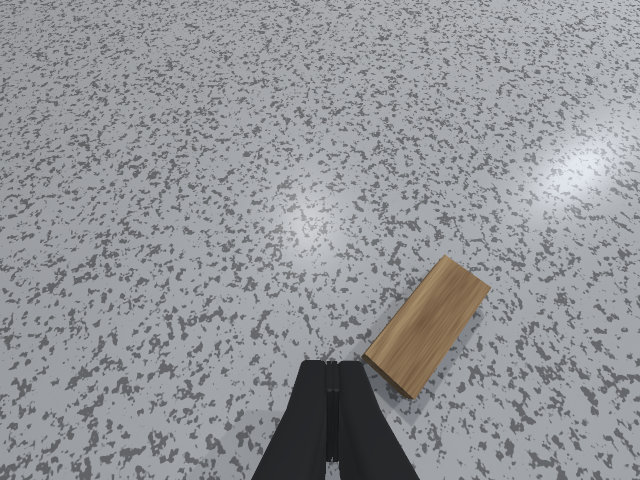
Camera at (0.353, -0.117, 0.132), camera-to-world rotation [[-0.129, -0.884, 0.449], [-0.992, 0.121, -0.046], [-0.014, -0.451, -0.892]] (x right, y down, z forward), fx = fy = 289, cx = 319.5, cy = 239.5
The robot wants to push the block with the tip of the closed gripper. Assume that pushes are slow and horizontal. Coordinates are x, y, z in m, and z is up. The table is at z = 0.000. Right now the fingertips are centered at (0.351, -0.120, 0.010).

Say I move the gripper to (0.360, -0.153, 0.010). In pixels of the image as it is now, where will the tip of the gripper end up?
(412, 353)

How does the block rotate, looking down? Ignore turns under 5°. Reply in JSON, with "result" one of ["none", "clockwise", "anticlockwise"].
{"result": "anticlockwise"}

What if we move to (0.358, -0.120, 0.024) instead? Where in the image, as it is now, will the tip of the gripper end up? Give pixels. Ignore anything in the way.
(329, 370)

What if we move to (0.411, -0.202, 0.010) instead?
(483, 226)

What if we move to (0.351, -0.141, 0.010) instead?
(388, 382)

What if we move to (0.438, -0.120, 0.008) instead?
(306, 202)
